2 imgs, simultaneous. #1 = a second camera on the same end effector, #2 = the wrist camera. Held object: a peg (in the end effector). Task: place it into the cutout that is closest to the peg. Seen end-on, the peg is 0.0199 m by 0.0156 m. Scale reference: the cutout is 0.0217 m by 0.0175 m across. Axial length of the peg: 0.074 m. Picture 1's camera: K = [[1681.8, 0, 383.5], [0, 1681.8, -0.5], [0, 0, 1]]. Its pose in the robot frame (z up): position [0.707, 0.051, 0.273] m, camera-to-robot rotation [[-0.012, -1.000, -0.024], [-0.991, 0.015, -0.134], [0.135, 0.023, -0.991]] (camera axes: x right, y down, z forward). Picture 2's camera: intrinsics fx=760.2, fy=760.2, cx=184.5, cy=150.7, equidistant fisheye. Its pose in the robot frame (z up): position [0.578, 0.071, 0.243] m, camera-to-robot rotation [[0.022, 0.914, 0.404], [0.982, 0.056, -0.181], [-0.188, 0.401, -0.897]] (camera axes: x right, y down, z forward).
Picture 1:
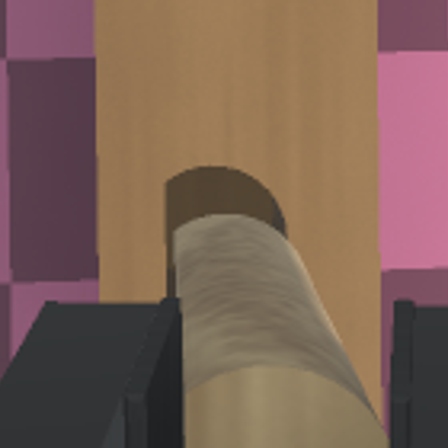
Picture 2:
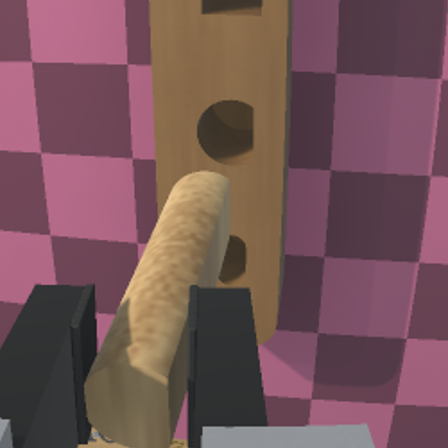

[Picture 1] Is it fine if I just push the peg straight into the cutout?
No. Move the peg 1 mm toward the bottom of the picture. Then guide it straight in.
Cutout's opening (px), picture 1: (211, 241)
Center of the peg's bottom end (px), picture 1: (224, 298)
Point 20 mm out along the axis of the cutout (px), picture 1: (216, 266)
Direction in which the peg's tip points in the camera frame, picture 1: [-0.13, -0.02, 0.99]
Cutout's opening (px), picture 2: (231, 133)
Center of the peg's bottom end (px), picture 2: (207, 207)
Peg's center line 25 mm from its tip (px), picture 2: (189, 259)
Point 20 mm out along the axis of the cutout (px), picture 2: (222, 160)
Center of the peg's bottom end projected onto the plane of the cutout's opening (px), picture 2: (232, 136)
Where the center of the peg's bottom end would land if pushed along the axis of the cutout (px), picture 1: (211, 234)

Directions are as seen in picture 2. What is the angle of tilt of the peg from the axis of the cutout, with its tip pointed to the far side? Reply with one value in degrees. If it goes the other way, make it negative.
0
